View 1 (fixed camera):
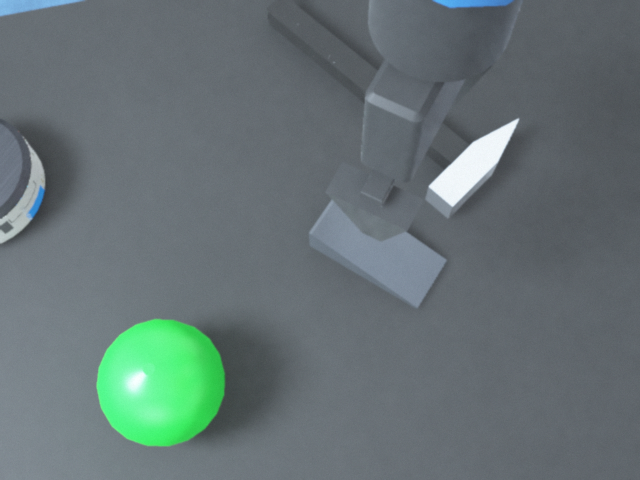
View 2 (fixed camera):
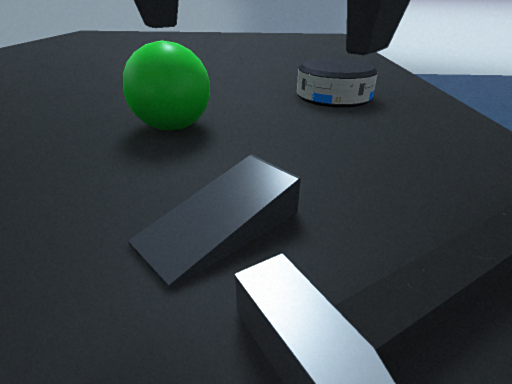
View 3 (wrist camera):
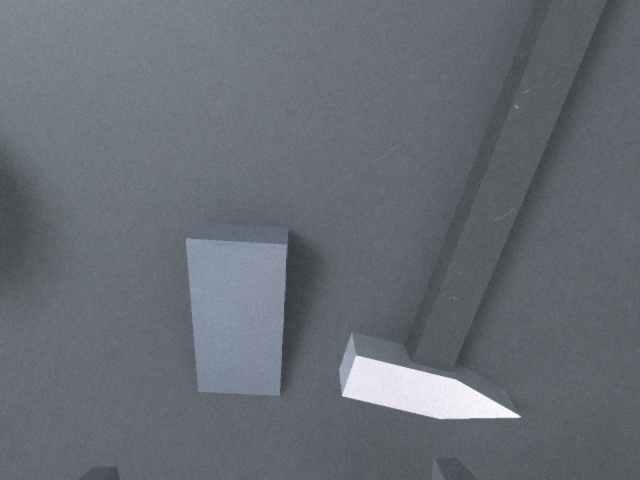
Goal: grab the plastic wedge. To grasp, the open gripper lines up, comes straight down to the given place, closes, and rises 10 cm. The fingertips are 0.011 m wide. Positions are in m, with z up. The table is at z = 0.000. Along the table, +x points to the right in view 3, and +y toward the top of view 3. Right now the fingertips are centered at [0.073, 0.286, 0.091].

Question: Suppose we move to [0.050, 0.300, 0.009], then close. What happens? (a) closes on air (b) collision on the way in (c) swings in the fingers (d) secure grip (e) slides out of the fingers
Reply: d

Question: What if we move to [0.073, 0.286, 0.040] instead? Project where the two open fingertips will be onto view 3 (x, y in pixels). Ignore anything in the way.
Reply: [172, 371] and [398, 366]
